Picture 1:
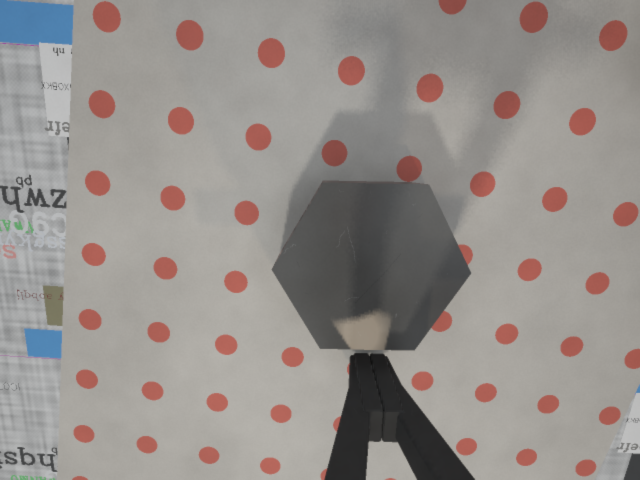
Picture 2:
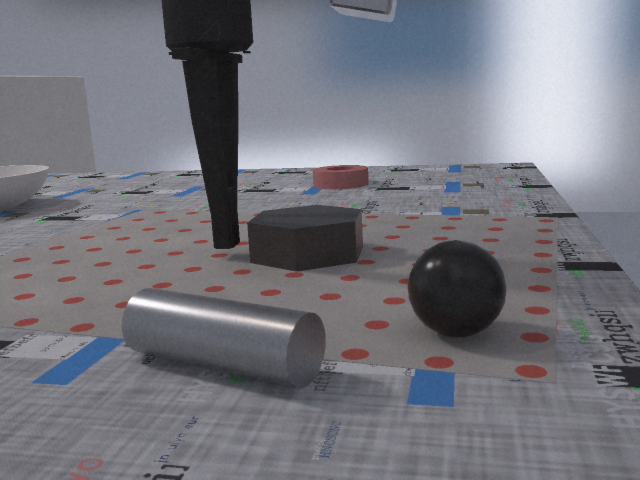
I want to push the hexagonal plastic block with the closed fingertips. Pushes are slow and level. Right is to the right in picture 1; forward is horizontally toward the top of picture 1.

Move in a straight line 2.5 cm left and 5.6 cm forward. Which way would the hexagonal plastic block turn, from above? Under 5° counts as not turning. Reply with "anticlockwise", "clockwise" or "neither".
clockwise
